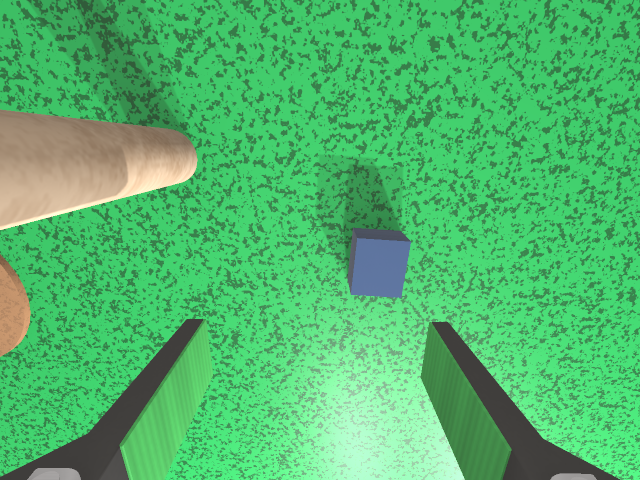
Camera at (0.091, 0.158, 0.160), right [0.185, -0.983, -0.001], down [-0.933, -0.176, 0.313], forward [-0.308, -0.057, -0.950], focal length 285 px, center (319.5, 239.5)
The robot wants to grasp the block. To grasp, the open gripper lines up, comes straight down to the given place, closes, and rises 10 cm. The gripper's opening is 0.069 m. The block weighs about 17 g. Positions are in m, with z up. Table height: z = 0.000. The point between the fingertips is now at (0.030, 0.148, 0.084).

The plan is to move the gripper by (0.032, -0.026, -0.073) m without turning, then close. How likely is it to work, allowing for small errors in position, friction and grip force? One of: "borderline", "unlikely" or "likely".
unlikely

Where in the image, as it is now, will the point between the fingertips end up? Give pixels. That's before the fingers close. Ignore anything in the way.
(377, 216)

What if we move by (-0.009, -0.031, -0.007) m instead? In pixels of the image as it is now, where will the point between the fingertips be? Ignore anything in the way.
(398, 371)

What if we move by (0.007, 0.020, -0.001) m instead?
(259, 318)

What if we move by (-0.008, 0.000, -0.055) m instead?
(315, 289)

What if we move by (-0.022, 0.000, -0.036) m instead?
(309, 335)
